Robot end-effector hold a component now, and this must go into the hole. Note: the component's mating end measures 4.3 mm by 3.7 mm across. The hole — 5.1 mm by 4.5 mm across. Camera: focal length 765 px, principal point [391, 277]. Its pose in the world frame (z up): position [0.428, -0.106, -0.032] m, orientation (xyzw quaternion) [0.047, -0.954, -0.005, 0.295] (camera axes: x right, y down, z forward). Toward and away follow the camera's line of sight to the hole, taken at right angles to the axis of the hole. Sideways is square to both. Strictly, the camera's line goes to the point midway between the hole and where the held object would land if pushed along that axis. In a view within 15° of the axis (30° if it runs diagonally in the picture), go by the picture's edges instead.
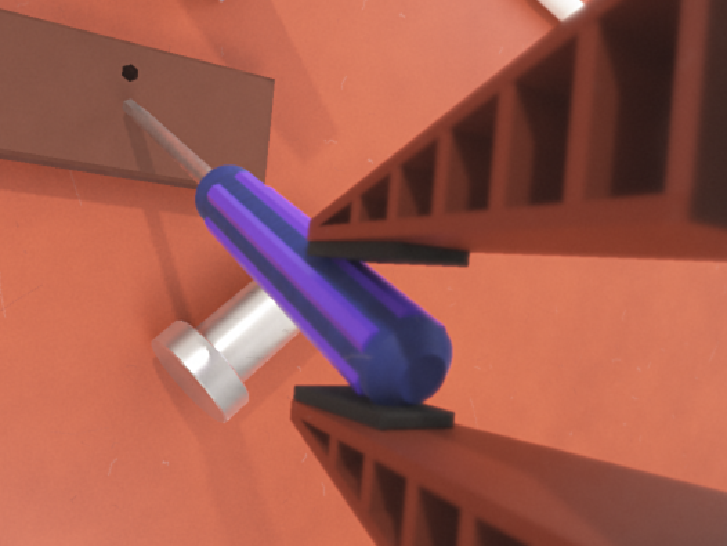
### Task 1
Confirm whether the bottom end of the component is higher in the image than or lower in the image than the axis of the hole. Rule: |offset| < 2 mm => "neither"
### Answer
lower
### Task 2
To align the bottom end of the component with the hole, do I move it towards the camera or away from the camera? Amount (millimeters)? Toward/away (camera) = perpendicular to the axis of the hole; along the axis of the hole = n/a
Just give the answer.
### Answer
7 mm away
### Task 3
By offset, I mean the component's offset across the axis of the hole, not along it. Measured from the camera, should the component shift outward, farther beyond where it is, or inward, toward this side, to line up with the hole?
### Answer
Outward
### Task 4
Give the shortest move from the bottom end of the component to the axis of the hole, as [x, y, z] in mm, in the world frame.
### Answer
[-0.1, -9.9, 0.0]
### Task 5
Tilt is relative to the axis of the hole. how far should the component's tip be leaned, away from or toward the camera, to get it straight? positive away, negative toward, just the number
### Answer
-14°
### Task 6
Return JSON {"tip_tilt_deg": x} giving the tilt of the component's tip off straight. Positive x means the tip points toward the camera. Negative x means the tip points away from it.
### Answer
{"tip_tilt_deg": -14}
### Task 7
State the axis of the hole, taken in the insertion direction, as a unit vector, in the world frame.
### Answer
[0.00, 0.00, -1.00]
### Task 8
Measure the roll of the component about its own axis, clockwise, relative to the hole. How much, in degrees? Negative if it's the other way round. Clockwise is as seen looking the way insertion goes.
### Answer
0
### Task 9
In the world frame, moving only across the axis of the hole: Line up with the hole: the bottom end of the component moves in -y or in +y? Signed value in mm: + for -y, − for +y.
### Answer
10
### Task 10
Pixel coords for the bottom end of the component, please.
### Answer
[129, 105]
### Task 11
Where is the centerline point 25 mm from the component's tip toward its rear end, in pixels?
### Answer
[153, 128]
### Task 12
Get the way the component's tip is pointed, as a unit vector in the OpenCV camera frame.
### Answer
[-0.50, -0.40, 0.77]
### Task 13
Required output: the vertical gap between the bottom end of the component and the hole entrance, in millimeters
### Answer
3
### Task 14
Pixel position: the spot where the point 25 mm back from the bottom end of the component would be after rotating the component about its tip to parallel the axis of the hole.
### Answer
[157, 91]
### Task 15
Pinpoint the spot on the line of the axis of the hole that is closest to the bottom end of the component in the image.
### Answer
[133, 70]
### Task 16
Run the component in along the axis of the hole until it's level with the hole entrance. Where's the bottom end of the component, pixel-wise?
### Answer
[126, 107]
